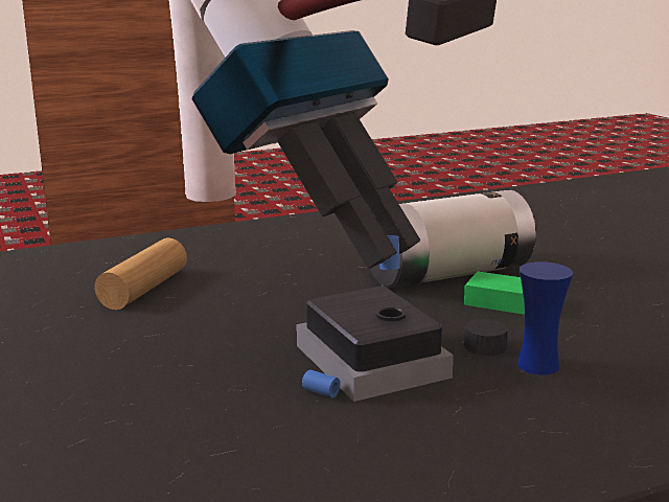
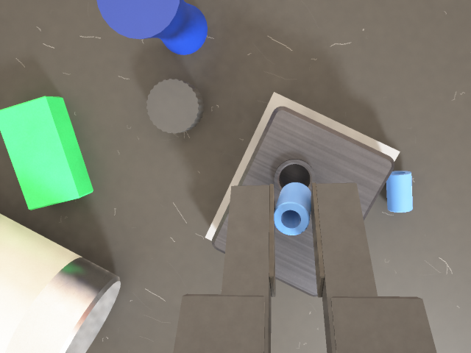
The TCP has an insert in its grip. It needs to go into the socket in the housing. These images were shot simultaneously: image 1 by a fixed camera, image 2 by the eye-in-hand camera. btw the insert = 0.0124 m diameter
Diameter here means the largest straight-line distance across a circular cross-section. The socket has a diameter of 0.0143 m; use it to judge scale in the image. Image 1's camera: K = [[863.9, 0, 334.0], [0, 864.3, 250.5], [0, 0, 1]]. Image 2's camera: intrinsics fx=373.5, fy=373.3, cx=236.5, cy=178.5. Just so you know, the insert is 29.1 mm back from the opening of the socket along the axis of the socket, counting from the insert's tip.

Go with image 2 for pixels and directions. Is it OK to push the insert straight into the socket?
No. Swing the insert's rear end 6° to the right and 9° toward the top of the picture, pivoting on its tip. Shift the insert 2 mm toward the top of the picture. Then guide it straight in.
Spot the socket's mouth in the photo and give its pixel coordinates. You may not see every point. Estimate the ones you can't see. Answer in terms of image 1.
(390, 312)
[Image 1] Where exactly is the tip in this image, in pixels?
(390, 268)
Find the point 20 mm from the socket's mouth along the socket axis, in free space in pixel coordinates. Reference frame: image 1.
(391, 282)
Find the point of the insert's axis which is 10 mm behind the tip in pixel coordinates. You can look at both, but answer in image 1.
(389, 252)
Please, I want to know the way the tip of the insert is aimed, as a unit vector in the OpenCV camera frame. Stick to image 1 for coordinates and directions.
[0.05, 0.99, 0.15]
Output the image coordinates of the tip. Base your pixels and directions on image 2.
(295, 197)
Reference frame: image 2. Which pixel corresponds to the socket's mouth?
(294, 179)
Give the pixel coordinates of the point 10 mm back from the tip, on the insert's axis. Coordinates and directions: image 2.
(293, 207)
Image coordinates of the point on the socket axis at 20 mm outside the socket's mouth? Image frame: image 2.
(296, 188)
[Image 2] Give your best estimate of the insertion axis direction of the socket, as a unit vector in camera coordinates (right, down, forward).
[0.12, -0.18, 0.98]
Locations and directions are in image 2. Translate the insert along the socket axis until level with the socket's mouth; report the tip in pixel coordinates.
(293, 182)
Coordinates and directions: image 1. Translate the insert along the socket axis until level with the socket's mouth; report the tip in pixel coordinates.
(389, 311)
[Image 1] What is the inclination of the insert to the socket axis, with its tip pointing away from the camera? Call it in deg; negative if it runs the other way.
-10
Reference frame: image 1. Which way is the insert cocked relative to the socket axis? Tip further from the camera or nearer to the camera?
Nearer
